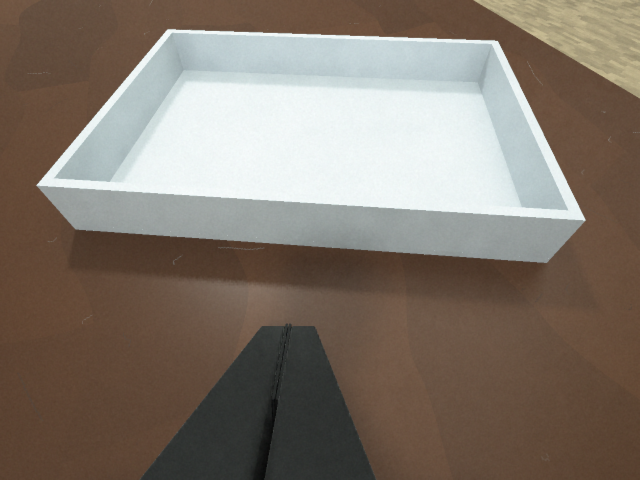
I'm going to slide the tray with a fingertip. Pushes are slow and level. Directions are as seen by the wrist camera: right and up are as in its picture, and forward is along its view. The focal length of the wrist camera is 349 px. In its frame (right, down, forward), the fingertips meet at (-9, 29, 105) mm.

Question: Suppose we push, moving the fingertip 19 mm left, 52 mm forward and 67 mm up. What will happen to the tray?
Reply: It slides, and turns clockwise by about 15° (seen from above).

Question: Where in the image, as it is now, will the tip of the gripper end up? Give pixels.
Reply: (257, 155)

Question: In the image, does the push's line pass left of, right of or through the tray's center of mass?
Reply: Left of it

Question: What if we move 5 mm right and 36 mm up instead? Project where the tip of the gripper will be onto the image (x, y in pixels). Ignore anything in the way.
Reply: (306, 216)

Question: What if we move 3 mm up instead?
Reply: (288, 326)
